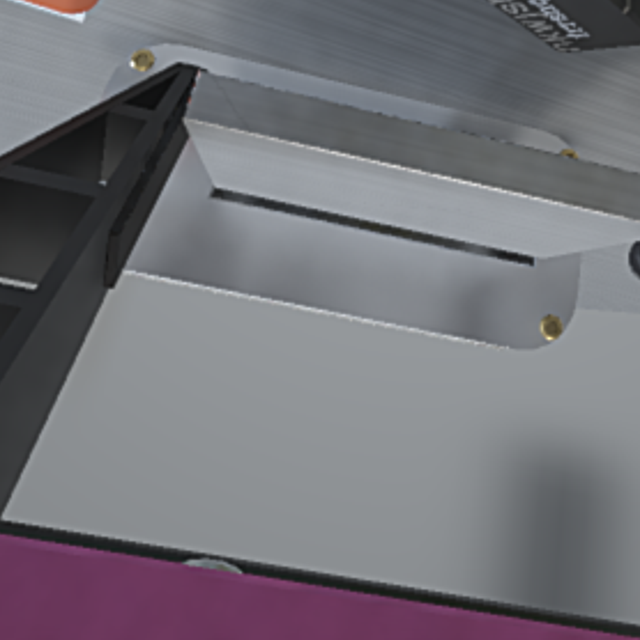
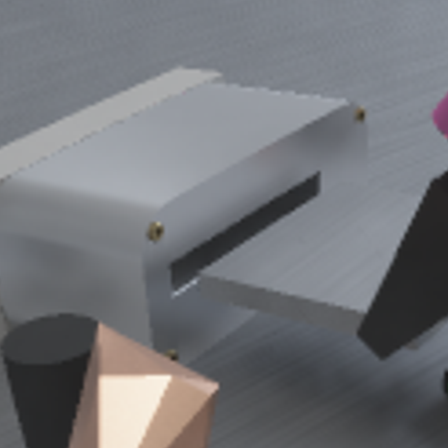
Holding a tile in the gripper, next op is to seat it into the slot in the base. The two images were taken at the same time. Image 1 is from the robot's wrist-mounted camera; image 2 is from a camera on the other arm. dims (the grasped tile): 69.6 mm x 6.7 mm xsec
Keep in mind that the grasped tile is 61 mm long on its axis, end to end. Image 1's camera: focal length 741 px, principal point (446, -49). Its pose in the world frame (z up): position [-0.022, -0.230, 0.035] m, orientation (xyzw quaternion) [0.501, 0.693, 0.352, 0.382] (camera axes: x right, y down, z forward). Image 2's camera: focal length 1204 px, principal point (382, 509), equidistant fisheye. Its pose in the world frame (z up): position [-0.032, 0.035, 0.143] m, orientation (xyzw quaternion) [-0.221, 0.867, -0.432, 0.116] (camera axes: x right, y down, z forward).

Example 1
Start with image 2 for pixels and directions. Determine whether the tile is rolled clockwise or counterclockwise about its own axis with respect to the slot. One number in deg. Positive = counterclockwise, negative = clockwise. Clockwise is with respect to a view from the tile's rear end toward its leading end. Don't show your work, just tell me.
0.0
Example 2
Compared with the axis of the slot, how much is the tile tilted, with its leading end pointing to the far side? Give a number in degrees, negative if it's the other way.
0.0
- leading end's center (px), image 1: (386, 206)
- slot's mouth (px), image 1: (380, 211)
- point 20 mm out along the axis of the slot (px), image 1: (394, 200)
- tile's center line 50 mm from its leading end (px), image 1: (431, 166)
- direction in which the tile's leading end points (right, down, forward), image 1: [-0.21, 0.43, 0.88]
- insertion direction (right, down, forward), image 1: [-0.21, 0.43, 0.88]
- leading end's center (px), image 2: (275, 234)
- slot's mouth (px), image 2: (252, 228)
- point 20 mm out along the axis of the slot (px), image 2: (314, 241)
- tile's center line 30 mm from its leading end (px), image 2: (372, 254)
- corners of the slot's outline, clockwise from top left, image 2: (170, 264), (319, 172), (320, 198), (174, 295)
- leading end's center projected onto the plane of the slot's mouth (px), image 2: (251, 229)
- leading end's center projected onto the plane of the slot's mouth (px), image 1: (381, 211)
